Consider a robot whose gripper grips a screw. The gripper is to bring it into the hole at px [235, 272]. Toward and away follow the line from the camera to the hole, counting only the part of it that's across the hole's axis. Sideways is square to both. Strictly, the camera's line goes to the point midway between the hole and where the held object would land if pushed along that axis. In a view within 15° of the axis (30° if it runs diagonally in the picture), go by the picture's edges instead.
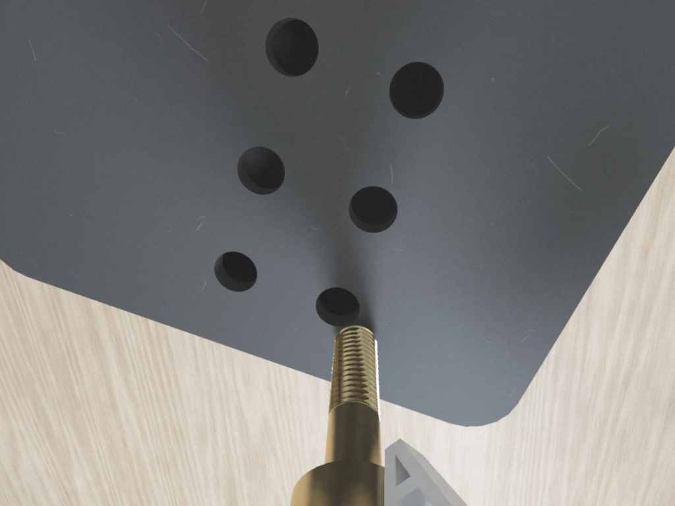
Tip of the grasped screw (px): (355, 341)
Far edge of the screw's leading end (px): (347, 356)
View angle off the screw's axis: 35 degrees
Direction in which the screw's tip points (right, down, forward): [0.04, -0.42, 0.91]
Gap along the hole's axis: 2.0 mm
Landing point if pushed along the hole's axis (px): (356, 337)
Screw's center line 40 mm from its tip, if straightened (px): (336, 447)
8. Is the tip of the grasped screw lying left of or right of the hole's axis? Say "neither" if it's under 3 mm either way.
Right
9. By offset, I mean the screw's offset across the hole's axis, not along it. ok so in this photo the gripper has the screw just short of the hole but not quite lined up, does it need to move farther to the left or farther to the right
farther to the left
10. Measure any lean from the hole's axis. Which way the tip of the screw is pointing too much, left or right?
It points too much to the left.
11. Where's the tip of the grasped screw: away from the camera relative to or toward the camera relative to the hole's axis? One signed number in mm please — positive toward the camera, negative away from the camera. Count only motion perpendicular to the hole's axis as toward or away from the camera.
-3.9
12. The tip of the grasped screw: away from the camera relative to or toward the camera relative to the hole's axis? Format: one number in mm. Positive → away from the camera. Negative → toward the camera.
3.9
